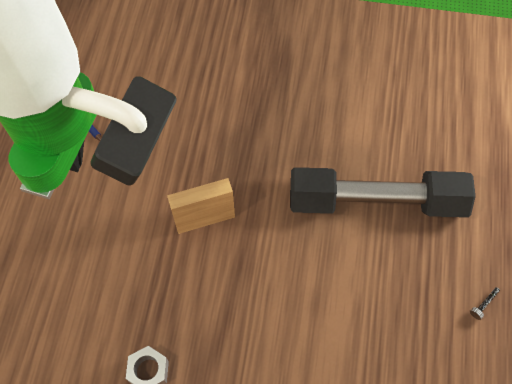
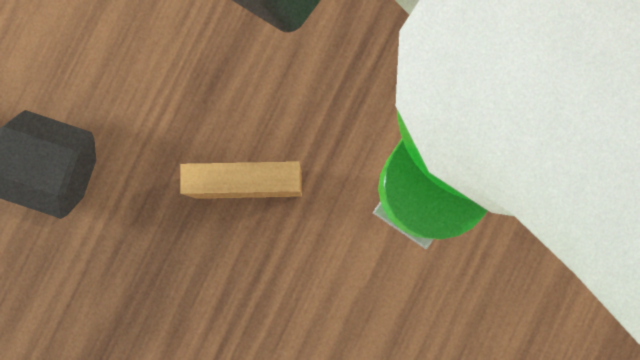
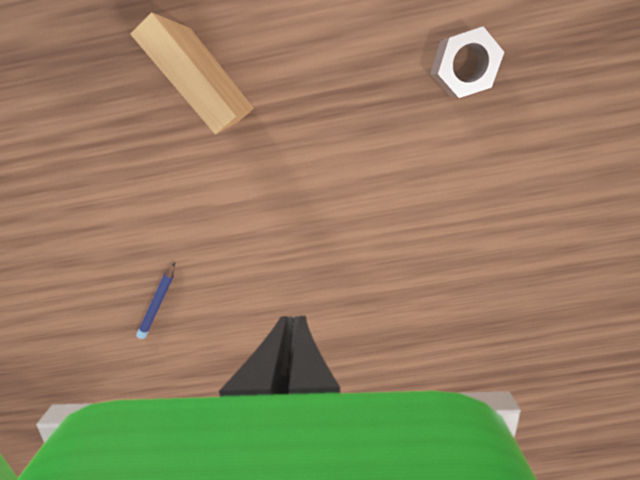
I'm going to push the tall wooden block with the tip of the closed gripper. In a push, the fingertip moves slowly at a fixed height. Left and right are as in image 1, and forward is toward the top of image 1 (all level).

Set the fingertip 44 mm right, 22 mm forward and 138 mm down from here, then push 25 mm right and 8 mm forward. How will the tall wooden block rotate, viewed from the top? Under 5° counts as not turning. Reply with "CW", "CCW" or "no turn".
no turn
